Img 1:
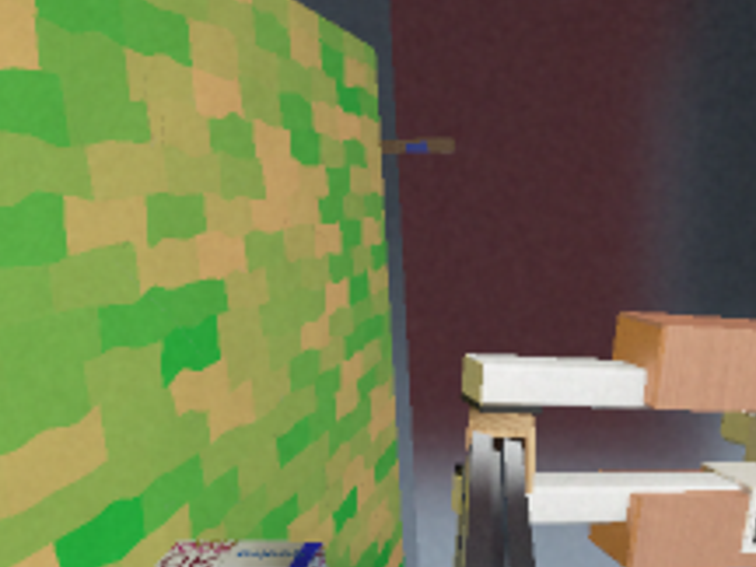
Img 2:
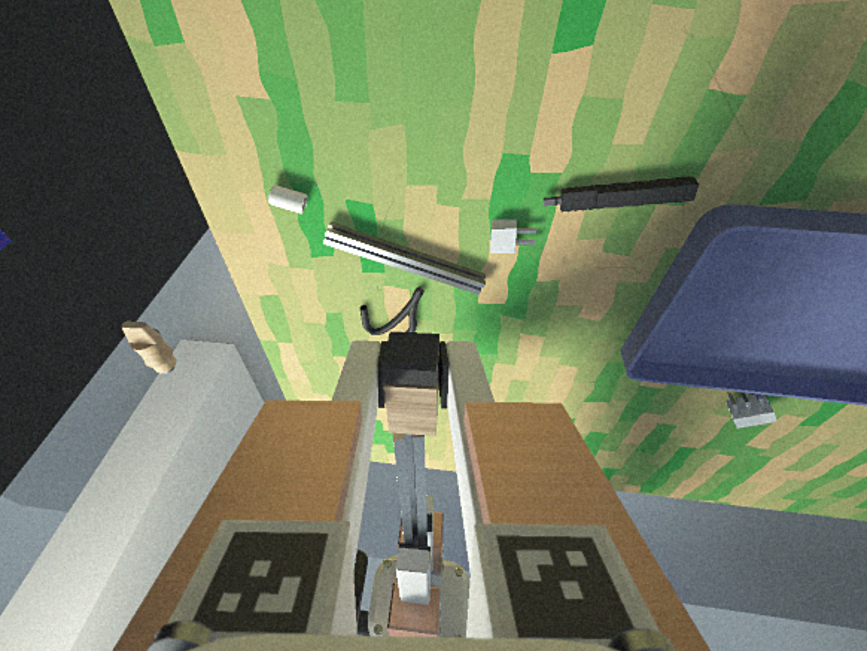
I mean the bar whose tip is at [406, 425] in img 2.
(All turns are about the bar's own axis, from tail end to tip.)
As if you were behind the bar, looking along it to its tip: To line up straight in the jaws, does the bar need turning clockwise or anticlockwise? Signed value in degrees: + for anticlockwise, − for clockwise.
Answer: 15
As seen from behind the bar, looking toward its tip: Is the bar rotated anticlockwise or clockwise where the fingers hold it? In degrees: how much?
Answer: Clockwise, 15 degrees
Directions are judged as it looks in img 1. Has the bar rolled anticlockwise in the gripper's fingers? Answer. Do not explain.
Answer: No
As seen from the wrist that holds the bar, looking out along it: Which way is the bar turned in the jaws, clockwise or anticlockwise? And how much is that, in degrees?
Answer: Clockwise, 15 degrees
